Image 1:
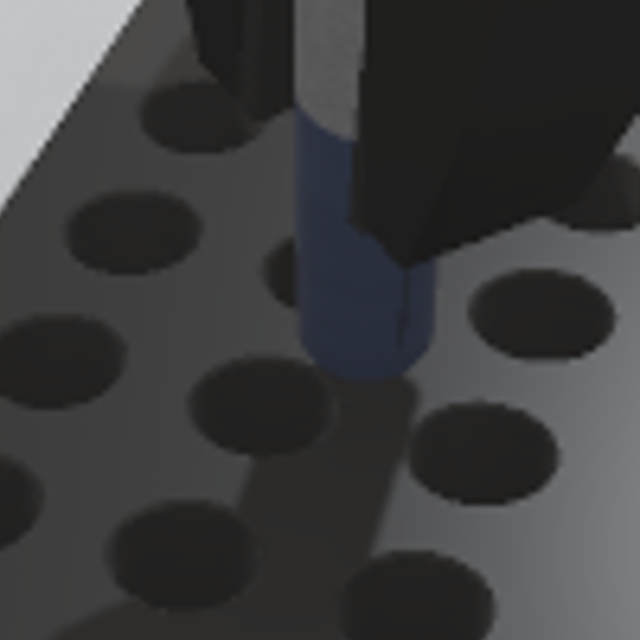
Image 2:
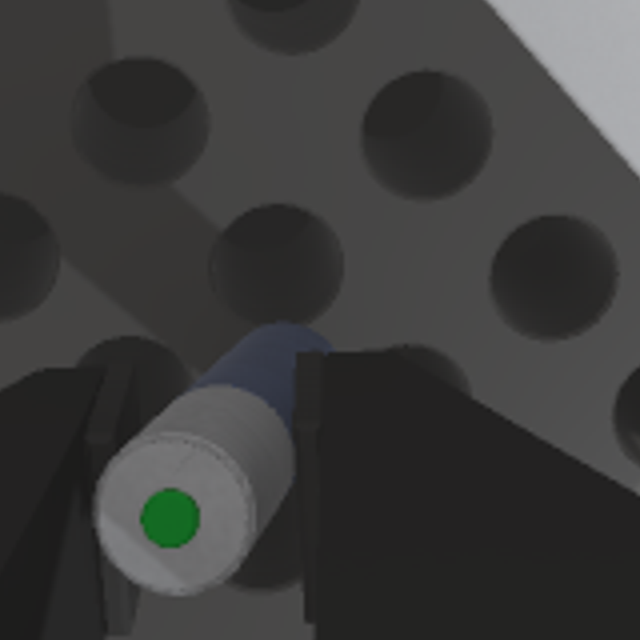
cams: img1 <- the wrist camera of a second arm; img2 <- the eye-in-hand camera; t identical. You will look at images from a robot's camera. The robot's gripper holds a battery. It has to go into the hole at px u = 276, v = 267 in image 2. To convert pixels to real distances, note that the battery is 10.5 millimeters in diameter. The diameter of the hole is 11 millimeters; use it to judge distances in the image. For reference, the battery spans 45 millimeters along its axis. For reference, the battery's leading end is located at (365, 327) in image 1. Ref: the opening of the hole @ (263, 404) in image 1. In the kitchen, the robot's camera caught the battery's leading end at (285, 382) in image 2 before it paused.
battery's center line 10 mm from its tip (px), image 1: (367, 247)
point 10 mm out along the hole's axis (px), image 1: (260, 301)
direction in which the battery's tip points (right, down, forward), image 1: [0.10, 0.47, 0.88]
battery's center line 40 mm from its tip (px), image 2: (186, 499)
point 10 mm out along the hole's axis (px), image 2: (283, 297)
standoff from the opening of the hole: 3.3 mm
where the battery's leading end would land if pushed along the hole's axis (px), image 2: (283, 370)
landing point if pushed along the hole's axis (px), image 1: (365, 361)

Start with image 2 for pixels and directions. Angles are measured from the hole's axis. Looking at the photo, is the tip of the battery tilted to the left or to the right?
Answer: To the right.

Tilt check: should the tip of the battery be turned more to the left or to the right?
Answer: left

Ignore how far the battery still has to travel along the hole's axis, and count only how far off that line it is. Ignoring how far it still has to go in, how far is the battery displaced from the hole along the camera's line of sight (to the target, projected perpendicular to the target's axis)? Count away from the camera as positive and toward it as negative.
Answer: +9.2 mm

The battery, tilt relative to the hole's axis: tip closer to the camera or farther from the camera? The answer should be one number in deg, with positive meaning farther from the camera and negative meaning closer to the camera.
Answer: +9

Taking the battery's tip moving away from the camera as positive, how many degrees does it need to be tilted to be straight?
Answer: -9°
